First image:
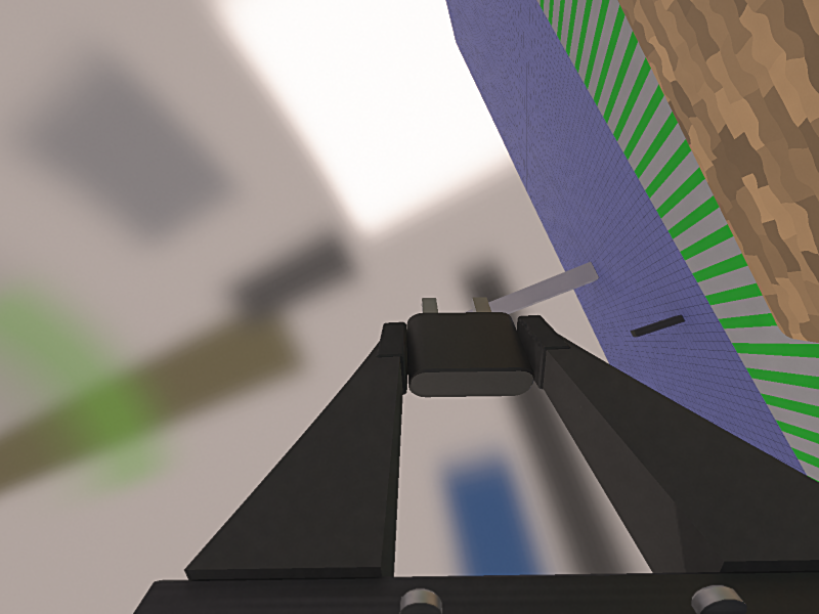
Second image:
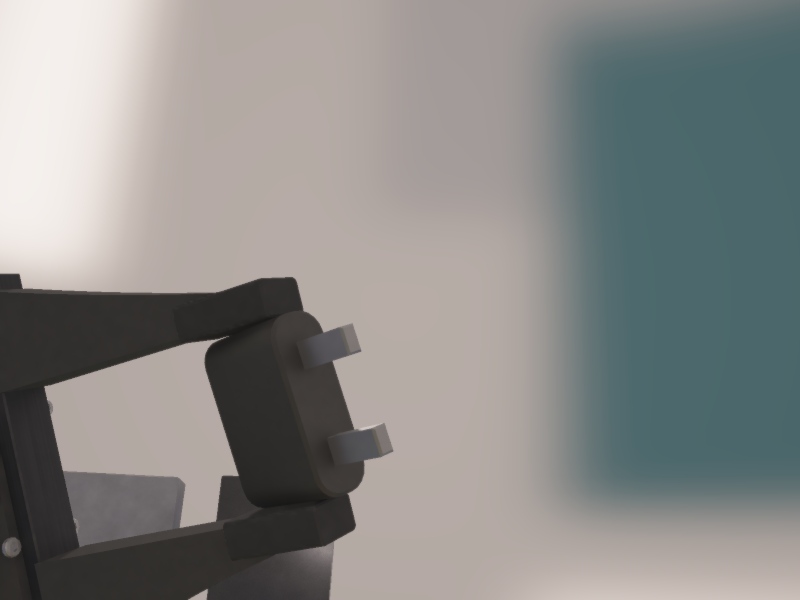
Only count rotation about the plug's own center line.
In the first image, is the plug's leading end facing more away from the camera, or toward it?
Away

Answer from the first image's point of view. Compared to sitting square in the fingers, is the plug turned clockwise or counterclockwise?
Clockwise

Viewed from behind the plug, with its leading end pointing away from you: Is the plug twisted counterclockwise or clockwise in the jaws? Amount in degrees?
4 degrees clockwise

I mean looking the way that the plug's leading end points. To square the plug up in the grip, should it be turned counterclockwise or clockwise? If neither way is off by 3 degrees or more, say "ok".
Counterclockwise

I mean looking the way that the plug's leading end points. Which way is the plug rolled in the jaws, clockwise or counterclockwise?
Clockwise
